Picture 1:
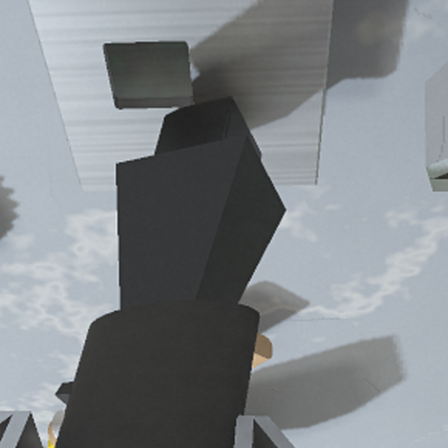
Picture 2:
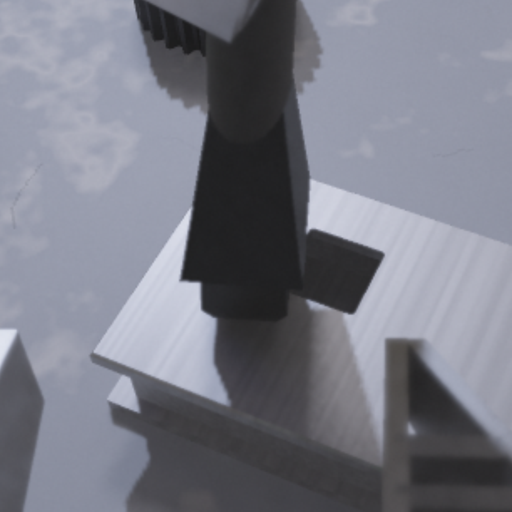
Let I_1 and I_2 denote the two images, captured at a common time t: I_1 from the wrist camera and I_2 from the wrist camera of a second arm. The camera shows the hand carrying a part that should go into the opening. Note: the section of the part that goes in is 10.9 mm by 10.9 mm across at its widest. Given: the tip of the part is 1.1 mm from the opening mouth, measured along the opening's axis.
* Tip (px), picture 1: (216, 125)
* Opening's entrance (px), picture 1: (149, 76)
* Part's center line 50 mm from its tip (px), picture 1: (145, 436)
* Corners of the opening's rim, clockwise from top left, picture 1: (101, 43), (187, 40), (193, 107), (115, 109)
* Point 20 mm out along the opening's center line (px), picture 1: (143, 188)
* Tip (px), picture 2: (247, 294)
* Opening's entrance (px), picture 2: (331, 270)
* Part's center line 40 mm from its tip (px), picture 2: (251, 29)
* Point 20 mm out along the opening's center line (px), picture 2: (329, 170)
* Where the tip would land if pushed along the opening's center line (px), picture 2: (248, 299)
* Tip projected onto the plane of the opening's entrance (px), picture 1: (216, 119)
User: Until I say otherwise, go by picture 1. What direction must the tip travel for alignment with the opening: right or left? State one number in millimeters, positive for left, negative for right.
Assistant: 9.5
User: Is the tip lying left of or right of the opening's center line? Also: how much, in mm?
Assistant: Right, 9.5 mm
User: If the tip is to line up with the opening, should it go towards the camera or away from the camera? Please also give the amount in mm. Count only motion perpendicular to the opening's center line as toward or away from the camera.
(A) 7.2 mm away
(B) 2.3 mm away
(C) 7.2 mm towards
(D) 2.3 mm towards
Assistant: C
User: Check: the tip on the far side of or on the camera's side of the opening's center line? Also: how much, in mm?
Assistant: Far side, 7.2 mm
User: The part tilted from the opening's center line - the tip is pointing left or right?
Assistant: Right
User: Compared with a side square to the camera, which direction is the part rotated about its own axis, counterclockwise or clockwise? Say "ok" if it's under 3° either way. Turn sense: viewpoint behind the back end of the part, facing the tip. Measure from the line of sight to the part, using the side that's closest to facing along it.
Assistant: Counterclockwise
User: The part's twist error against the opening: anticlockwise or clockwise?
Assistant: The twist error is anticlockwise.
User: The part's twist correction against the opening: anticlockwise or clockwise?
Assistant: The twist correction is clockwise.
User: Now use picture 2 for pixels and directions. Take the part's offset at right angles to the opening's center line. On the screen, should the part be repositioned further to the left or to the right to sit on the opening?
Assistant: It should be repositioned further to the right.
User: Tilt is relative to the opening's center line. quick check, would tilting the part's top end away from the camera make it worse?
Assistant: yes
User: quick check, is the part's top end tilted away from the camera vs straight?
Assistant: yes
